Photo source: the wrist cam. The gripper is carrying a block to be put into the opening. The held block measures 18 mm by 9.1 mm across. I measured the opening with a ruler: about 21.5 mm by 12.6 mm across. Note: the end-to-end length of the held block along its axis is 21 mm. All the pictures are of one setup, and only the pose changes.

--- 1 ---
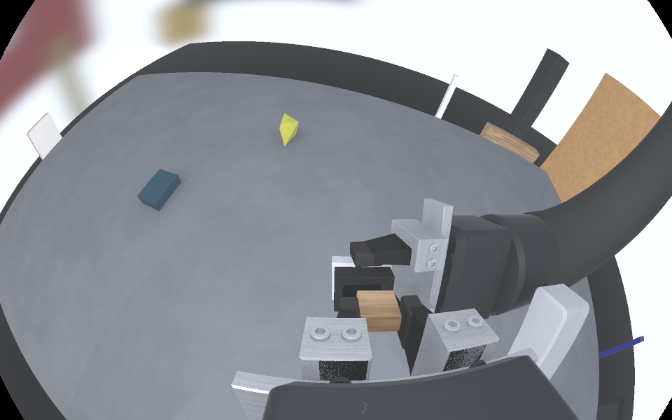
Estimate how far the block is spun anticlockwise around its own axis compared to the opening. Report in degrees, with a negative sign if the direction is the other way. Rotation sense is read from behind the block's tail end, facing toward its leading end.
0
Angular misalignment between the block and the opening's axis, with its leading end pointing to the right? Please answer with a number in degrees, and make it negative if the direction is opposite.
2
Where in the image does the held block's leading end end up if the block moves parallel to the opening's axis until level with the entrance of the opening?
(374, 296)
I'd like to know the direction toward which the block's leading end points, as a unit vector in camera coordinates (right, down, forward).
[0.03, -0.23, 0.97]

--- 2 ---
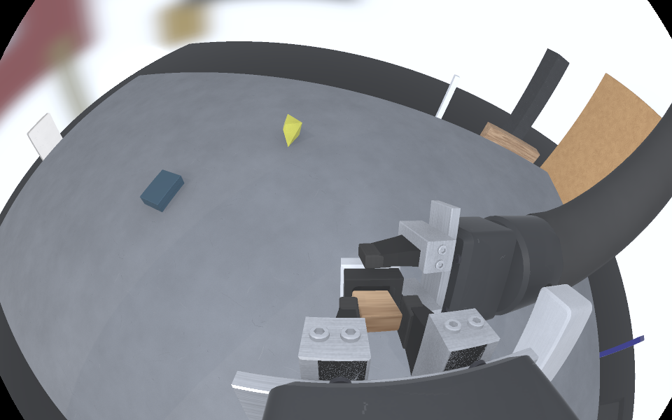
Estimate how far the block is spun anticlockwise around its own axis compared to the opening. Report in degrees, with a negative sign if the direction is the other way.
-5
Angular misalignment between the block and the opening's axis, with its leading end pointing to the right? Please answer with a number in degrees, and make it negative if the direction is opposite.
-7
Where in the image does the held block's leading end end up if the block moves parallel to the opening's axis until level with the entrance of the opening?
(369, 296)
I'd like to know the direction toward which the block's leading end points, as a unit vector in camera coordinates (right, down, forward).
[-0.13, -0.23, 0.96]

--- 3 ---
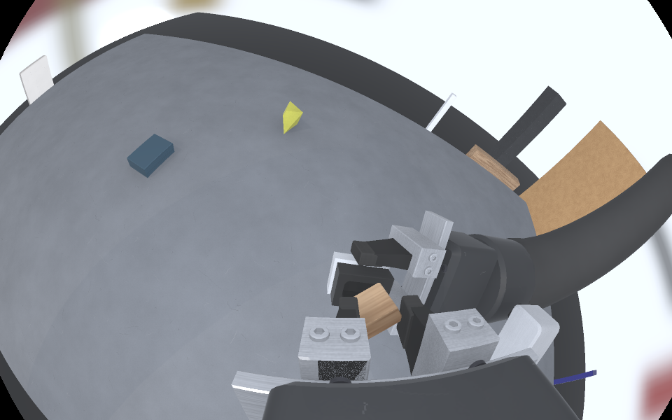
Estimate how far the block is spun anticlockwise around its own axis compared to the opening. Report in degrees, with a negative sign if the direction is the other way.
39
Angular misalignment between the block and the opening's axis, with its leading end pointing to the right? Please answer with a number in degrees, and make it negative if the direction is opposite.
-7
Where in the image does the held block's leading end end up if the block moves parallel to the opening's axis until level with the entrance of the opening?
(363, 289)
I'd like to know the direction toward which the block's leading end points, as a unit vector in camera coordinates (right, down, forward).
[-0.23, -0.28, 0.93]

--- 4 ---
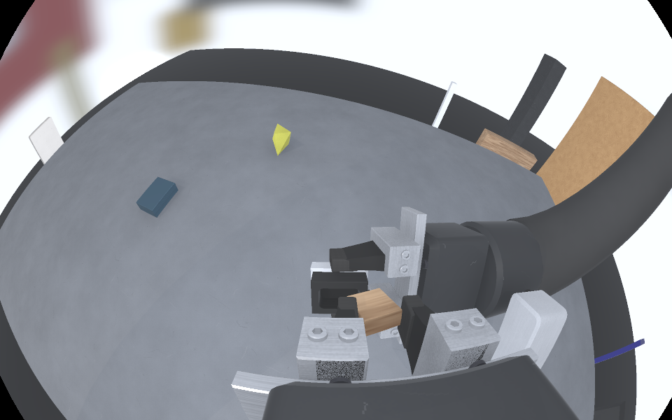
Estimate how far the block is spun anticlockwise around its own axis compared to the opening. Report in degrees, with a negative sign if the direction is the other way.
5
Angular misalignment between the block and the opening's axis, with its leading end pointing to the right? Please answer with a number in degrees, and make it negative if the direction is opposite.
-18
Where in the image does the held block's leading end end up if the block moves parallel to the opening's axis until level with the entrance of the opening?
(362, 291)
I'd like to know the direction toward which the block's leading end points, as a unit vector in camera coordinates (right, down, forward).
[-0.33, -0.20, 0.92]

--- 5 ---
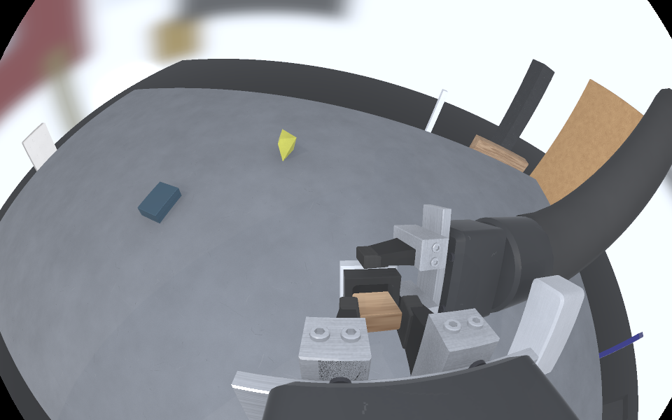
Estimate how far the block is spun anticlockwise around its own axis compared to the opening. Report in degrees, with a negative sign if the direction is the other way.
-1
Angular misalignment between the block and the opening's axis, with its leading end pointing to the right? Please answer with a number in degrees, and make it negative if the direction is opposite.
-3
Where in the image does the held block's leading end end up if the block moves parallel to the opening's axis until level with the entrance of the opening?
(368, 294)
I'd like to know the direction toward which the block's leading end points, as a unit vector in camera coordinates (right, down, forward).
[-0.10, -0.15, 0.98]

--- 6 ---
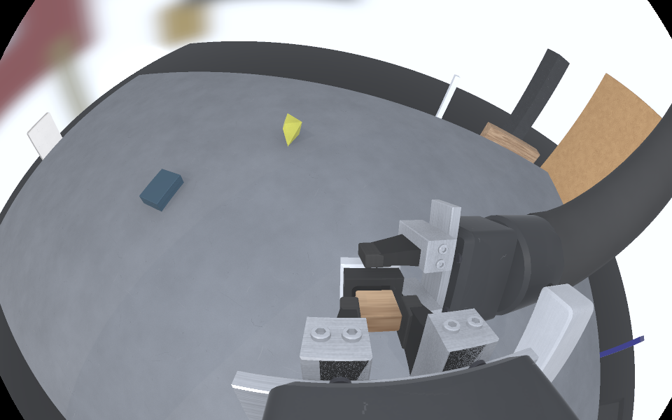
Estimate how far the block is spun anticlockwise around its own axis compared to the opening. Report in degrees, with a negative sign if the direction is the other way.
0
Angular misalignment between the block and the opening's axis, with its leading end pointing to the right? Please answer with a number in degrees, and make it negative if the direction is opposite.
0
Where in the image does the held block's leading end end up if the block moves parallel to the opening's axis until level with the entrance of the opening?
(373, 296)
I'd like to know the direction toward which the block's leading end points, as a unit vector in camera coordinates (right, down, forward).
[-0.01, -0.23, 0.97]
